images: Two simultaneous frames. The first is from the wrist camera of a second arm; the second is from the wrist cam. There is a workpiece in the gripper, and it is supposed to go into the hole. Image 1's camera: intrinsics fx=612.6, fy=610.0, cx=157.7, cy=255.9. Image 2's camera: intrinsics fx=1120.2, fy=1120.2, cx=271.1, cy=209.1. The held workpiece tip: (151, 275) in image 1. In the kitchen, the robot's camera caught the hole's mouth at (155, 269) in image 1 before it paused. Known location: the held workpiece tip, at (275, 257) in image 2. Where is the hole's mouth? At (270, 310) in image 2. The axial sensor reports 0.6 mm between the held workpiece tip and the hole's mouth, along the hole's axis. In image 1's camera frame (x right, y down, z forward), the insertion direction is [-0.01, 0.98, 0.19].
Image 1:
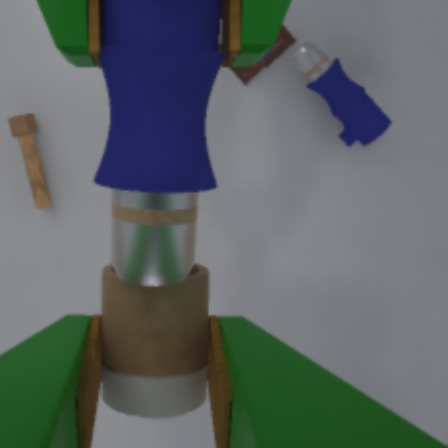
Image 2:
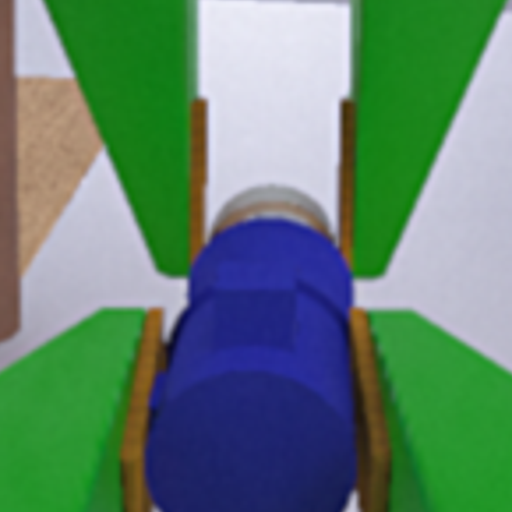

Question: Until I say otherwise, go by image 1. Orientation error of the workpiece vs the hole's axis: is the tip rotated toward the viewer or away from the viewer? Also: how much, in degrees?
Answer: away, 4°
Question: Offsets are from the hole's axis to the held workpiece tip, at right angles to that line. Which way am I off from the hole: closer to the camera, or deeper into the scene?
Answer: Closer to the camera.
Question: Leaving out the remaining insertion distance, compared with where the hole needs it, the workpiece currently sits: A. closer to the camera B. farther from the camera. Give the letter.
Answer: A
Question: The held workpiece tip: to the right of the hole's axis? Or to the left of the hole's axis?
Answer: left
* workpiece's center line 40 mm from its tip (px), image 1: (162, 13)
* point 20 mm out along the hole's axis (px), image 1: (156, 153)
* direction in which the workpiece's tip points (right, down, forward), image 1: [-0.04, 0.96, 0.26]
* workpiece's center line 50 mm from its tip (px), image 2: (253, 438)
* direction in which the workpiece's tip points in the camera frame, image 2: [0.04, -0.27, 0.96]
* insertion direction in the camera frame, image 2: [0.01, -0.34, 0.94]
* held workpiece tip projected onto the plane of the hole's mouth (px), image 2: (275, 255)
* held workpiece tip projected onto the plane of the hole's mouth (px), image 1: (151, 278)
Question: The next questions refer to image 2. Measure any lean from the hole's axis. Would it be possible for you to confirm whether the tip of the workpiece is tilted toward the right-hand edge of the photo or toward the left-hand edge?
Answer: It is tilted toward the right-hand edge.
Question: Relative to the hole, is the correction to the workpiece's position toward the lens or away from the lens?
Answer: Away from the lens
